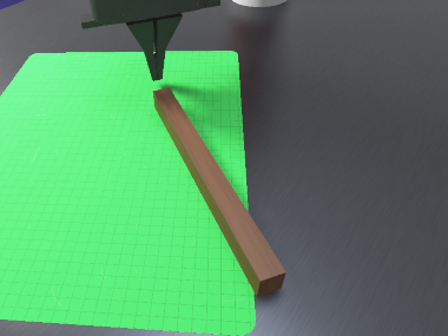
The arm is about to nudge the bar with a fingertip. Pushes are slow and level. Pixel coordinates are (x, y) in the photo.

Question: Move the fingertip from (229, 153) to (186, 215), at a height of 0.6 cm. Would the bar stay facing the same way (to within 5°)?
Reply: No.
